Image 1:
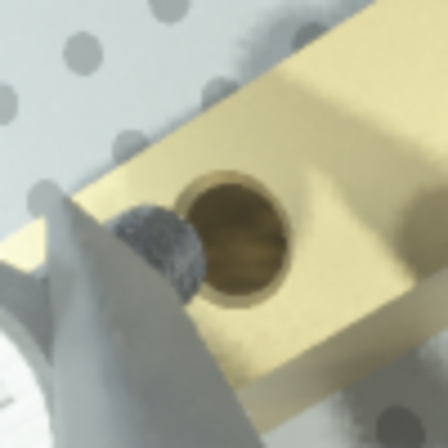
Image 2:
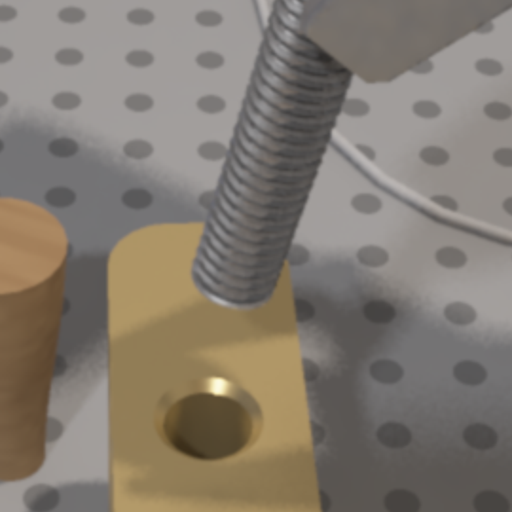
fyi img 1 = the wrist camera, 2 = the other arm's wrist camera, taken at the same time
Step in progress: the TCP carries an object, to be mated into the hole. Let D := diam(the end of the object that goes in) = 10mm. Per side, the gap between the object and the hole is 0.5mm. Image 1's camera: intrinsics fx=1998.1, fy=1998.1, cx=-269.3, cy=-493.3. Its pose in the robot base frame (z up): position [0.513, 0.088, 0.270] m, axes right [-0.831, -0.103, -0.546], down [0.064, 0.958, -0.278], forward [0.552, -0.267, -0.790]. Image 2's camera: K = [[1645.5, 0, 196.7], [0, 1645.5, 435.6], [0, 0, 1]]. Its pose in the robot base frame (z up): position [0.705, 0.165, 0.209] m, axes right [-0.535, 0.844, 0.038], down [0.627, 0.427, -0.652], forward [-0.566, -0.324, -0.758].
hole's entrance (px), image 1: (229, 239)
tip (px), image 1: (154, 257)
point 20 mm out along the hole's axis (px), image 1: (156, 241)
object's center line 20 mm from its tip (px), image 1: (95, 302)
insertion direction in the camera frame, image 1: [0.55, 0.28, 0.79]
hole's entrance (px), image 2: (208, 418)
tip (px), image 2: (231, 281)
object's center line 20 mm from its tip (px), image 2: (279, 140)
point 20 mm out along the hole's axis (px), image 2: (216, 302)
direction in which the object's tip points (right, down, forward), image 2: [-0.23, 0.66, 0.71]
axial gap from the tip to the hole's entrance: 23.1 mm
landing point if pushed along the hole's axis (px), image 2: (221, 417)
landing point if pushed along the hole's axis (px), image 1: (239, 253)

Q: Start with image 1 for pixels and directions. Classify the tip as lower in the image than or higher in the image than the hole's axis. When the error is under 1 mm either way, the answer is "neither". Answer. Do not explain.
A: lower

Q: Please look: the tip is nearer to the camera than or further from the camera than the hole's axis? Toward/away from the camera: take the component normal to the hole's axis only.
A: nearer

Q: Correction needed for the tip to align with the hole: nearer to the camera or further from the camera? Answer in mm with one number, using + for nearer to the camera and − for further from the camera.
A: -0.9

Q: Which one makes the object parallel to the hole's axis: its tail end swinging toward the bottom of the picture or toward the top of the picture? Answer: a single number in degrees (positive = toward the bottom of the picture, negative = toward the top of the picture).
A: -9.5

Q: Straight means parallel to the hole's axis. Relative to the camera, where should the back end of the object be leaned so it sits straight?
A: Away from the camera

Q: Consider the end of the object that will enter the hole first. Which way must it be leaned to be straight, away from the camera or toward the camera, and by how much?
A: Toward the camera, 6.5°
